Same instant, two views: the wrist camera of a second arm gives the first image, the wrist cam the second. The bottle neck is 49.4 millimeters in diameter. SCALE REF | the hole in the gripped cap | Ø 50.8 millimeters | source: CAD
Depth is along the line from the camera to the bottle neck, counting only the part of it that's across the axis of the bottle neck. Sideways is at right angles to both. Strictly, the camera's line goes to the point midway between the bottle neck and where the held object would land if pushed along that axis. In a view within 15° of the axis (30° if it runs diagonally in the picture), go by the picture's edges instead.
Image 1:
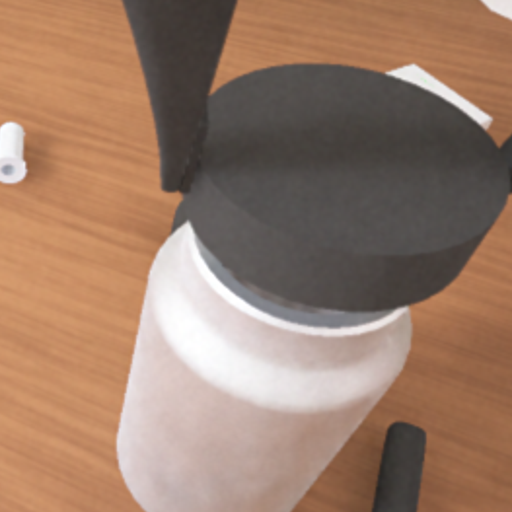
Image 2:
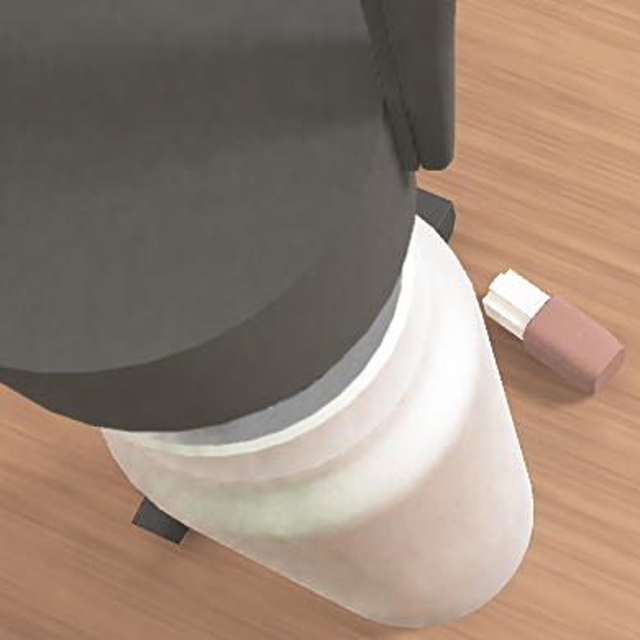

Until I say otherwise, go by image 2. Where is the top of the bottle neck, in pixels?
(222, 273)

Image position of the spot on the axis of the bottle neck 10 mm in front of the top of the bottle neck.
(181, 223)

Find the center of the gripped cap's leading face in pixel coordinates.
(177, 205)

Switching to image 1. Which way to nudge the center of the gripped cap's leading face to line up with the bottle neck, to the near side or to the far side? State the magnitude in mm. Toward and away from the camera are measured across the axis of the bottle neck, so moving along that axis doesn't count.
far side, 1.1 mm

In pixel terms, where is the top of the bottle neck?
(302, 238)

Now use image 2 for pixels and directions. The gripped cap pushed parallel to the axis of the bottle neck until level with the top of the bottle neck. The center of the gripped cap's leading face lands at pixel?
(224, 265)

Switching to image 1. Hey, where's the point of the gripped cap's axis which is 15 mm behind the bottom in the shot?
(343, 145)

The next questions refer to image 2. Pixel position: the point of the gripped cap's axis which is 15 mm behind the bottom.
(97, 103)

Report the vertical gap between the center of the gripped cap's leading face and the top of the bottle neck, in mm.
11.5 mm

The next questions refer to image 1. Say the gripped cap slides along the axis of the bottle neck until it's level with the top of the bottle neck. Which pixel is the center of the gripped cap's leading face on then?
(303, 242)

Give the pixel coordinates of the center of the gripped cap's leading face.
(320, 204)

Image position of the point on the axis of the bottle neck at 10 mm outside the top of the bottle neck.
(317, 206)
